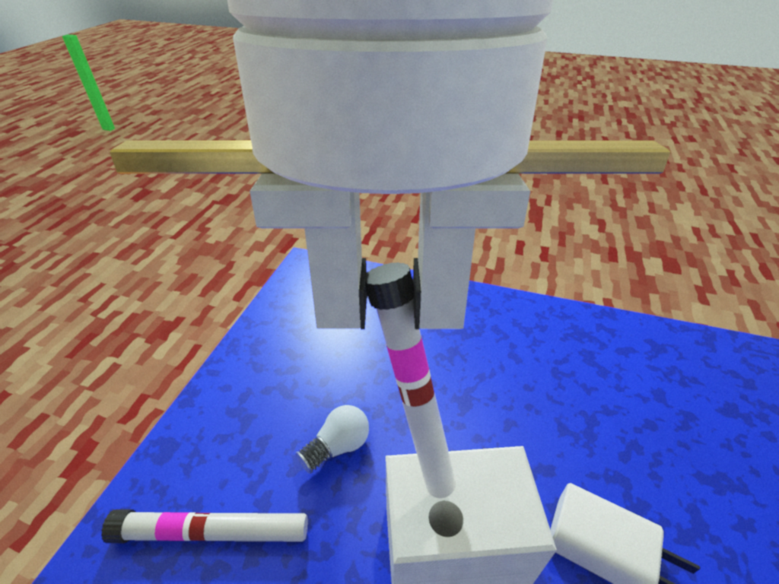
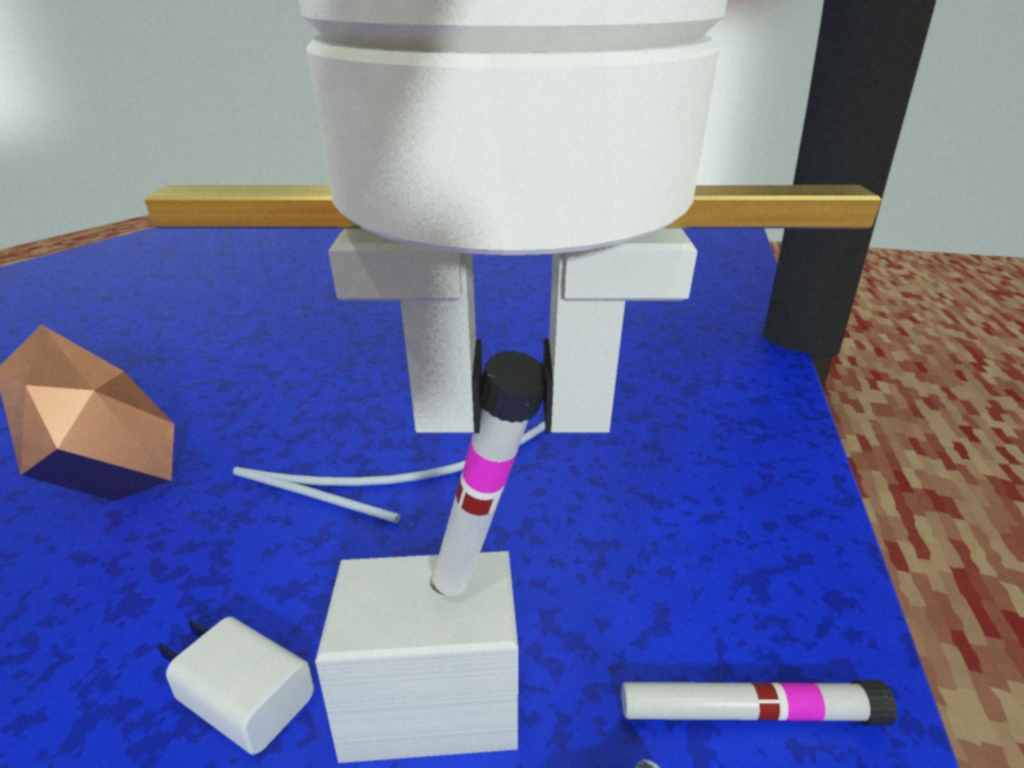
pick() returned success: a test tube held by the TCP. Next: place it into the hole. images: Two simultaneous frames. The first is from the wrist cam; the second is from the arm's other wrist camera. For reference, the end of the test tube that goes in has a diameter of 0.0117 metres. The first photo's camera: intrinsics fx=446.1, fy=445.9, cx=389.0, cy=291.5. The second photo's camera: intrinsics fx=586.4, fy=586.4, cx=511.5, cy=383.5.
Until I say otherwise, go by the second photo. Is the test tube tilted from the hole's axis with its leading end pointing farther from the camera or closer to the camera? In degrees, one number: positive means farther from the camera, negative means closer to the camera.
17

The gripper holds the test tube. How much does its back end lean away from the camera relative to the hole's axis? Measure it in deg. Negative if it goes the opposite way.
-17

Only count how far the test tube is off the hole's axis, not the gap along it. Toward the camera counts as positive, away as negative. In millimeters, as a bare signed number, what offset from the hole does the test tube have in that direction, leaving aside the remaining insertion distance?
8.7

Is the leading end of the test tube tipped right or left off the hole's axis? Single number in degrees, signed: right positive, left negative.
-11

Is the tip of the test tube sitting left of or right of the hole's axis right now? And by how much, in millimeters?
right, 0.4 mm

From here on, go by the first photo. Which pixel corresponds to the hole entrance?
(446, 518)

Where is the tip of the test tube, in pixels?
(441, 486)

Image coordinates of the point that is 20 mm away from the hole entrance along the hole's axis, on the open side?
(450, 495)

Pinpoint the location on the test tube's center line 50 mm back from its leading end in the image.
(415, 386)

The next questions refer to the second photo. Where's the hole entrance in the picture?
(449, 579)

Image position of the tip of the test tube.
(450, 580)

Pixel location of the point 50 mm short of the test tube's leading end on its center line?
(480, 489)

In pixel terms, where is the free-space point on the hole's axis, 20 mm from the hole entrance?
(446, 534)

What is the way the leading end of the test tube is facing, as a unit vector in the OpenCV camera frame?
[-0.23, 0.71, 0.66]

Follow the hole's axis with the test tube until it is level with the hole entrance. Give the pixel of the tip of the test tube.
(451, 598)

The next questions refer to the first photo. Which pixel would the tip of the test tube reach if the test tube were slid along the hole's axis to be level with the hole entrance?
(439, 496)
